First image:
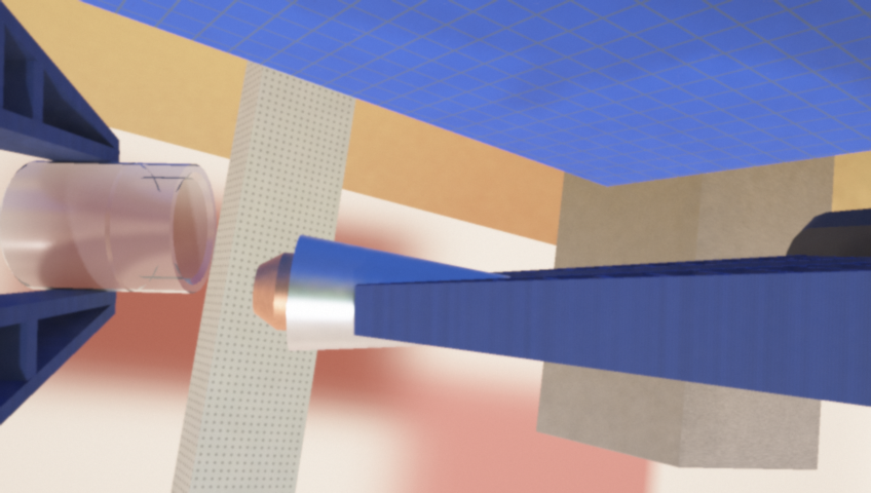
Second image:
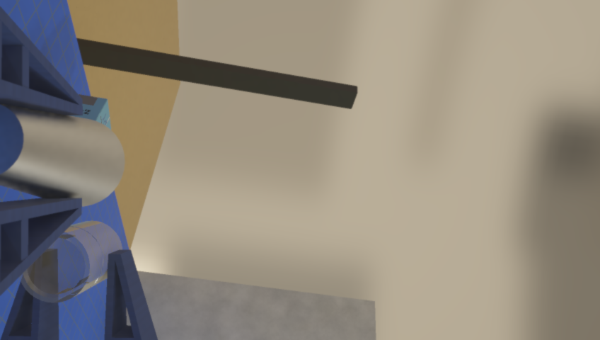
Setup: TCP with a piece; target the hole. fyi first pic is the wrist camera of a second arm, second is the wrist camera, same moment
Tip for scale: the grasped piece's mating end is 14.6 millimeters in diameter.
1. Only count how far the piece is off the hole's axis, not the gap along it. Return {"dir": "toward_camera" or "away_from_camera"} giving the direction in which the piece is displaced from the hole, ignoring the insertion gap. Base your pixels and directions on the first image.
{"dir": "away_from_camera"}

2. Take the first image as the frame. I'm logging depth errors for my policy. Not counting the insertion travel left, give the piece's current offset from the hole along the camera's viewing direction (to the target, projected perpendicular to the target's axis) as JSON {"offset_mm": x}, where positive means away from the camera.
{"offset_mm": 27}

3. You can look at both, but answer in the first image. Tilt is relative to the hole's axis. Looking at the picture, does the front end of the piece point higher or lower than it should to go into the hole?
higher

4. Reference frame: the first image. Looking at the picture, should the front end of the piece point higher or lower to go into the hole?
lower

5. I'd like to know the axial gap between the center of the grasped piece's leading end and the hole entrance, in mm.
2 mm

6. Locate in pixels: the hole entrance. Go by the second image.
(53, 266)

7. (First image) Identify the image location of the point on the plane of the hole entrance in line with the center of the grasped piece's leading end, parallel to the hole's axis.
(246, 288)

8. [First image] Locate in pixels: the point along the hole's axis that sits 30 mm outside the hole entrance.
(395, 233)

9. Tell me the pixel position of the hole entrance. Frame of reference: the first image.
(195, 228)

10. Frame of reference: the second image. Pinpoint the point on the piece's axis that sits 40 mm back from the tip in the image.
(7, 145)

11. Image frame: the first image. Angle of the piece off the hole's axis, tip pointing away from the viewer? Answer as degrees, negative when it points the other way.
-5

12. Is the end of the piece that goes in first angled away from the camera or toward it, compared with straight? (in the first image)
toward

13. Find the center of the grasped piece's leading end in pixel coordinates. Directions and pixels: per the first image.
(257, 289)

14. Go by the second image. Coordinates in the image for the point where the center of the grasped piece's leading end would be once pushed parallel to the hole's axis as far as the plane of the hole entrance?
(94, 164)

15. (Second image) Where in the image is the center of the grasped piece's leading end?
(90, 164)
